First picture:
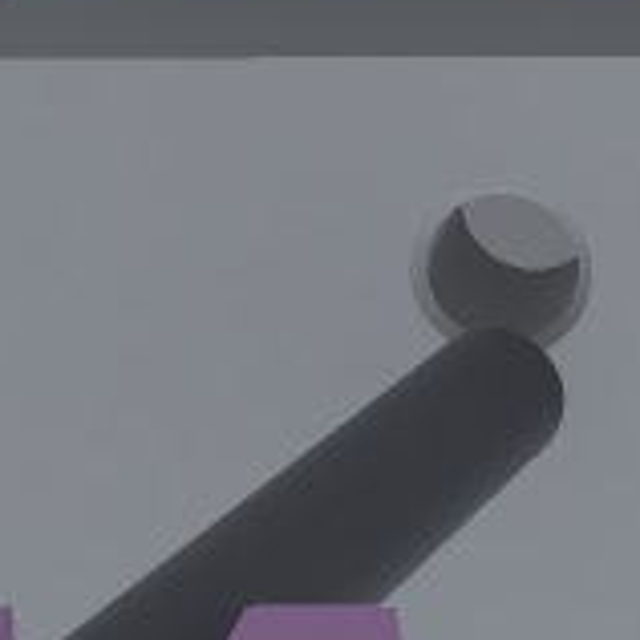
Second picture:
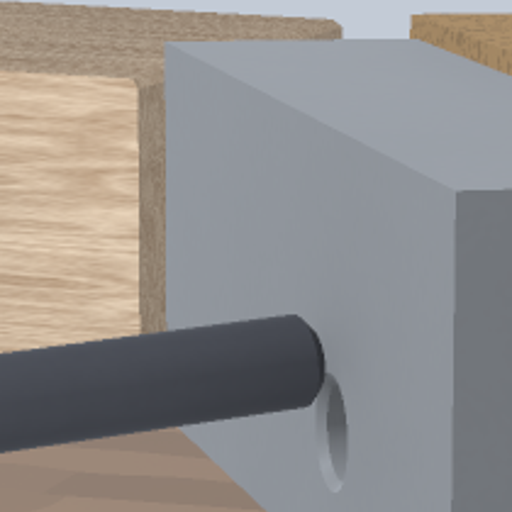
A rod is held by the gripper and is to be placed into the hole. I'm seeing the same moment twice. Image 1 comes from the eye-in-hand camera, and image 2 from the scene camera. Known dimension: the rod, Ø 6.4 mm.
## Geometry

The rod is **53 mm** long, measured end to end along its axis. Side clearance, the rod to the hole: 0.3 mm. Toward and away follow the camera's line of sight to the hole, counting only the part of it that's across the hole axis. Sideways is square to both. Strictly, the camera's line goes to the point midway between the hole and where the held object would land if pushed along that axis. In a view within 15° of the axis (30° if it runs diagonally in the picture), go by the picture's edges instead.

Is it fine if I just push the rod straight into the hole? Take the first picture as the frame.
Not yet. Swing the rod's rear end 10° right, pivoting on its tip. Shift the rod 2 mm left and 5 mm to the near side. Then slide it straight in.
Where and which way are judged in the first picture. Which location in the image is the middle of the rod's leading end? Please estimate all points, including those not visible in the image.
[501, 391]
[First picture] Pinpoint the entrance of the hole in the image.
[500, 272]
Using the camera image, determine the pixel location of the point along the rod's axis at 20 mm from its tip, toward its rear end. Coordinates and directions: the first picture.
[349, 521]
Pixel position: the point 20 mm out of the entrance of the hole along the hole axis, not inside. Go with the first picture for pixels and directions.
[439, 411]
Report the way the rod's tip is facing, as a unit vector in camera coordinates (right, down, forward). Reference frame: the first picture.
[0.19, -0.24, 0.95]
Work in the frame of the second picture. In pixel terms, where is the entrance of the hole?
[331, 432]
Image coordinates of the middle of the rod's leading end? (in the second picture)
[310, 359]
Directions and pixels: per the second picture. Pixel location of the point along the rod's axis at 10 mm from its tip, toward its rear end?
[171, 379]
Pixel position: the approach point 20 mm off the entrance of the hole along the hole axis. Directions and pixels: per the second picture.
[34, 449]
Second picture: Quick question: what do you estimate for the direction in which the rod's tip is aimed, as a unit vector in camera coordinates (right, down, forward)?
[0.84, -0.14, 0.53]
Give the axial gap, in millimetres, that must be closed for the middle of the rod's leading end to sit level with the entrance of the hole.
1 mm
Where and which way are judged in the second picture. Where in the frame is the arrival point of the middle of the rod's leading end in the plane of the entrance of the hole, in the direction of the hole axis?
[331, 358]
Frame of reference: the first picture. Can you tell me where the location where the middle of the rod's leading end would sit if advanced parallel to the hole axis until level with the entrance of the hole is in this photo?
[505, 381]
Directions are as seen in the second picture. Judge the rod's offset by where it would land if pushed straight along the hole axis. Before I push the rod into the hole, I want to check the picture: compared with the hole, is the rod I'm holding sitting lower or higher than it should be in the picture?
higher
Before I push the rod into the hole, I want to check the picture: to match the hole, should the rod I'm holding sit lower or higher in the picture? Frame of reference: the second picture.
lower
